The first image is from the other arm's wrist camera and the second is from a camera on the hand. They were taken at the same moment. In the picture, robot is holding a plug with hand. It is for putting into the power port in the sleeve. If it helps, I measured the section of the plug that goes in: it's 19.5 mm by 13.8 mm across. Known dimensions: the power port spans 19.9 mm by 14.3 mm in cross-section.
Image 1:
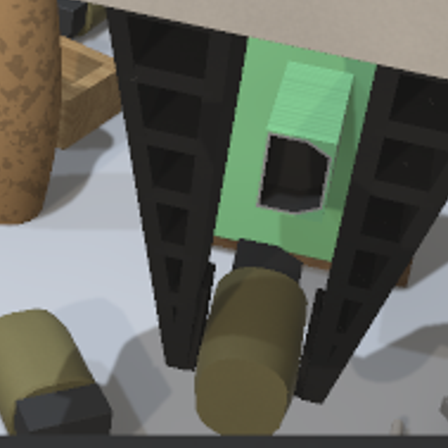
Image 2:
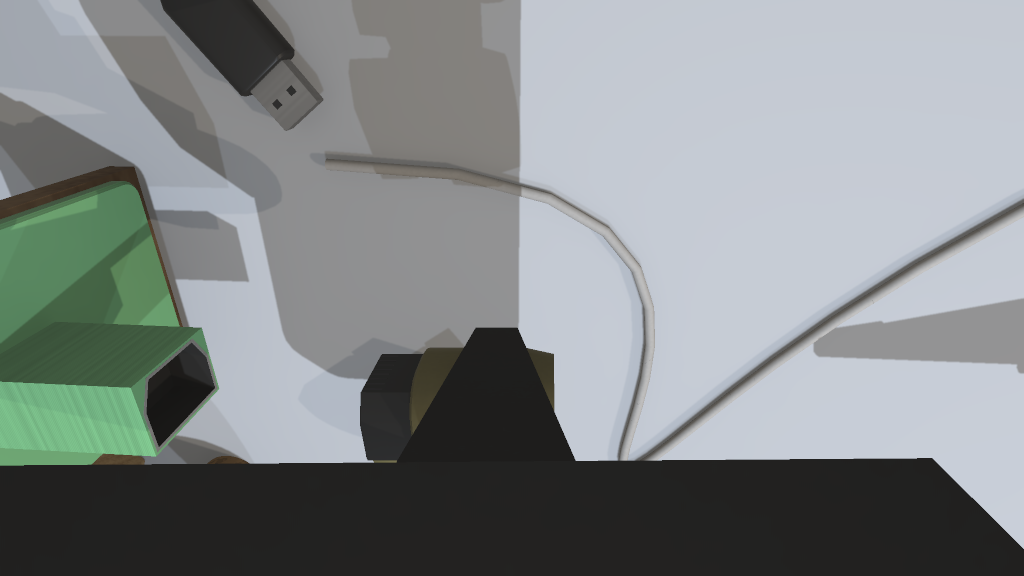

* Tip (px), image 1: (264, 280)
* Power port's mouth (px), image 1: (294, 176)
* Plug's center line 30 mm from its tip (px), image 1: (245, 377)
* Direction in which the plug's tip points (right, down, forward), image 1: [0.19, -0.50, 0.85]
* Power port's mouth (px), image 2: (180, 388)
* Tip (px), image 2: (376, 400)
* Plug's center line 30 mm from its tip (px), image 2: (522, 401)
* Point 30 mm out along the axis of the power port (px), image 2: (319, 394)
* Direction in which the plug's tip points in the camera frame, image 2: [-1.00, 0.01, 0.07]
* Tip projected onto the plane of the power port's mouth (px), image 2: (177, 391)
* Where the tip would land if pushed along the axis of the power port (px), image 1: (294, 173)
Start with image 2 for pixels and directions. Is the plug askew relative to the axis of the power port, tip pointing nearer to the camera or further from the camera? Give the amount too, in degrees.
Further, 1°
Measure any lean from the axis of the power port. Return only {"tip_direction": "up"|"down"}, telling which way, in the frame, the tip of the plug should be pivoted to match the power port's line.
{"tip_direction": "up"}
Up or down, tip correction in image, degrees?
Up 2°
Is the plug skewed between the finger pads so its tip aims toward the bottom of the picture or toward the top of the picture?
Down
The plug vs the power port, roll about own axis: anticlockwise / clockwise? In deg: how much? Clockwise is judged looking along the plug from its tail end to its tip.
Clockwise, 1°
